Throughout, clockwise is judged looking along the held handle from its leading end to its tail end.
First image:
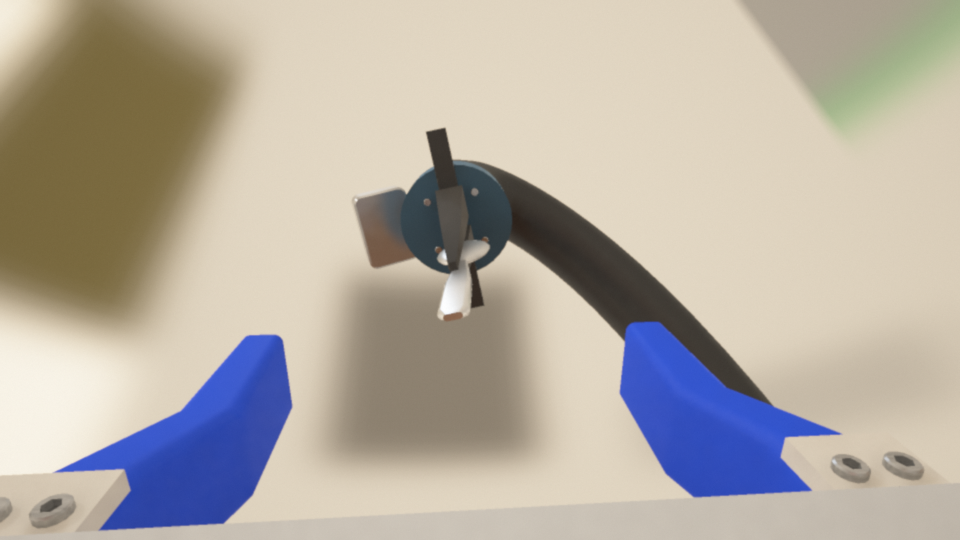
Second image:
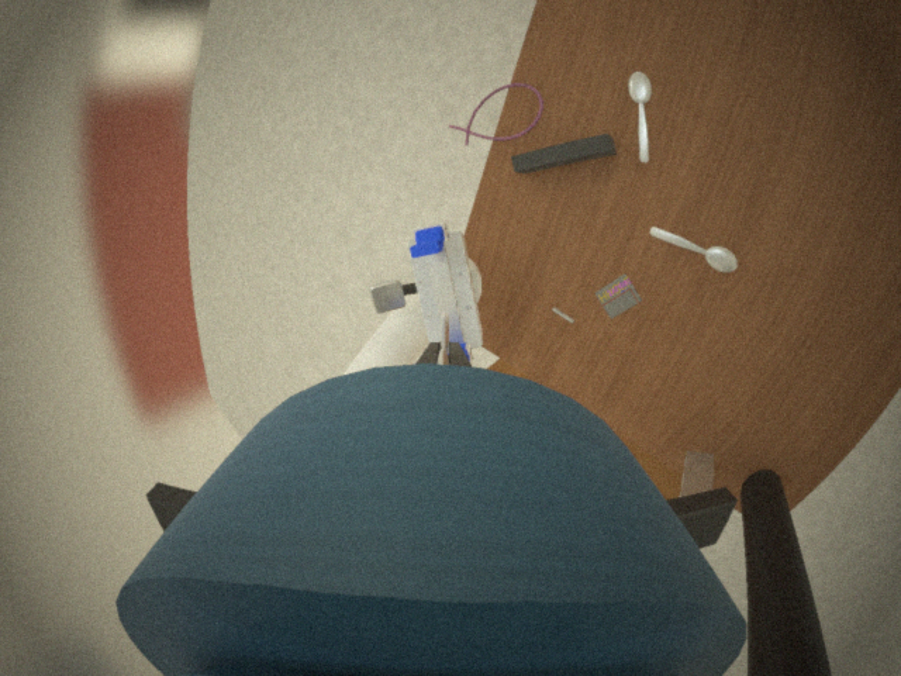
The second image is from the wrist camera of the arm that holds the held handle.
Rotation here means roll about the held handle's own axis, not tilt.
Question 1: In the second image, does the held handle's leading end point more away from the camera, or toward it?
away
